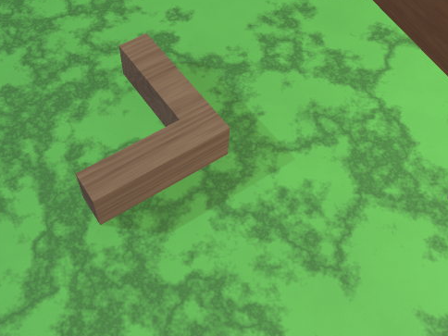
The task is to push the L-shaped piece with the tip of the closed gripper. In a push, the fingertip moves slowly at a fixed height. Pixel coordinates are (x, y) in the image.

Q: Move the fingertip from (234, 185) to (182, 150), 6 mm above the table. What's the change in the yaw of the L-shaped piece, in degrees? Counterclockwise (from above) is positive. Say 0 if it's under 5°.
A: 0
